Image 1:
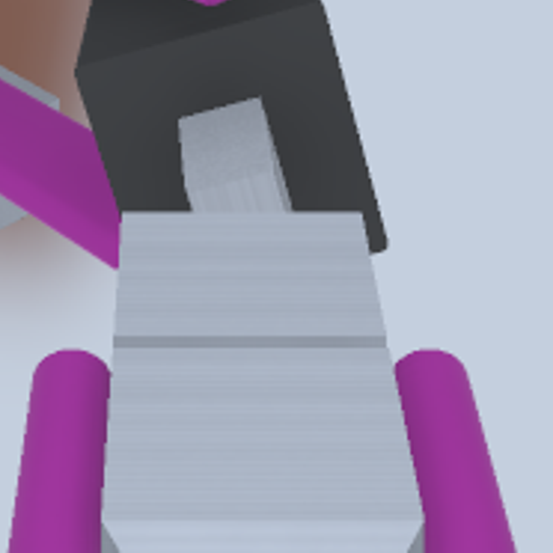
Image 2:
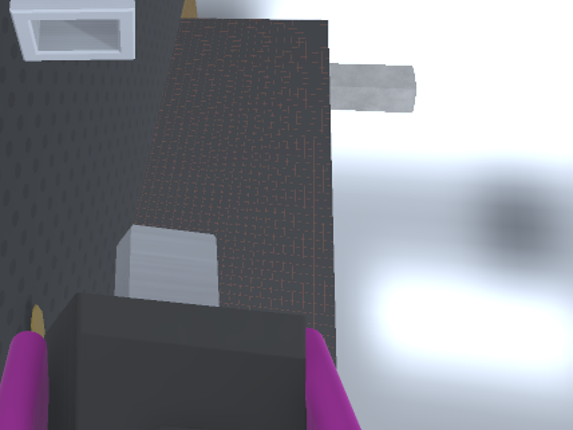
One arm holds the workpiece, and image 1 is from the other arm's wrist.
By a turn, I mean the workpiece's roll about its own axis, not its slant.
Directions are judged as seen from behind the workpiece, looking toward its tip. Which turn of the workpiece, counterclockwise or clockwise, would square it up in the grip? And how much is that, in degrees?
Counterclockwise, 15°
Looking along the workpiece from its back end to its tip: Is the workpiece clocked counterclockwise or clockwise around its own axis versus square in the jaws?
Clockwise
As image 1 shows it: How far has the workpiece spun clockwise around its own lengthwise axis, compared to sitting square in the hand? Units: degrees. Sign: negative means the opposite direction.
-15
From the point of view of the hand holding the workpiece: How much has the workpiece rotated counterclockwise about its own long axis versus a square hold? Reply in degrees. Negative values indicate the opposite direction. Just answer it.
-15
